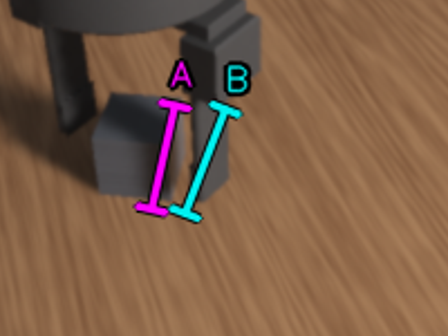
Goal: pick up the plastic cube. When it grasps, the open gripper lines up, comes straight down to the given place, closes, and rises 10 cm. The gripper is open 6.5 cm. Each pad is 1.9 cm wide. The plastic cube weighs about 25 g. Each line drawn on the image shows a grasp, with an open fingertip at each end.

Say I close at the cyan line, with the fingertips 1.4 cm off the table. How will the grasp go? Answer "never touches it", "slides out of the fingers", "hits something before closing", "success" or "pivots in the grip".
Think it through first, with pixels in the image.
Open fingertips: (185, 213) and (225, 109)
Way in: clear.
Between the pads: nothing. They close 0.2 cm to the side of it.
Answer: never touches it
